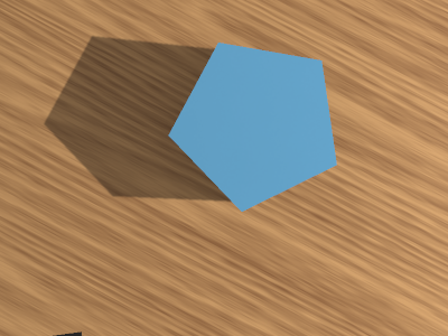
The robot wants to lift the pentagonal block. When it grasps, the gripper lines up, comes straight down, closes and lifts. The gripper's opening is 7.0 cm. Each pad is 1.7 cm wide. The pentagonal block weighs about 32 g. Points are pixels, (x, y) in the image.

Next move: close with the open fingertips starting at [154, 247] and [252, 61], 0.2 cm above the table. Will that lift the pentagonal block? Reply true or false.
false
